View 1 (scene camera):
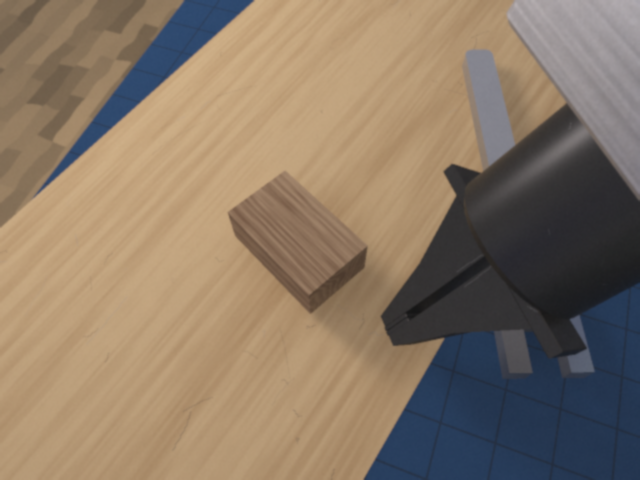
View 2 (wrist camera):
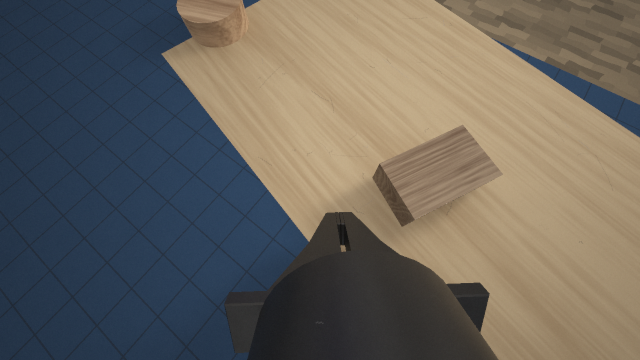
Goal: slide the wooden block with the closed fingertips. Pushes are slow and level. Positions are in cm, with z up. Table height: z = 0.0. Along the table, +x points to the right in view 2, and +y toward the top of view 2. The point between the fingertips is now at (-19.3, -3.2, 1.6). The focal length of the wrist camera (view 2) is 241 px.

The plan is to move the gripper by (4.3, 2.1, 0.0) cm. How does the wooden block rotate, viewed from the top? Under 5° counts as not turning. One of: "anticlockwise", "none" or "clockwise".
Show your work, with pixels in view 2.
The push goes from (338, 222) to (405, 189).
In view 2, it goes mostly right.
The center of mass is at (432, 176).
The push's line passes through the center of mass.
Pushing right, through the center of mass, slides it with almost no turn.
Answer: none
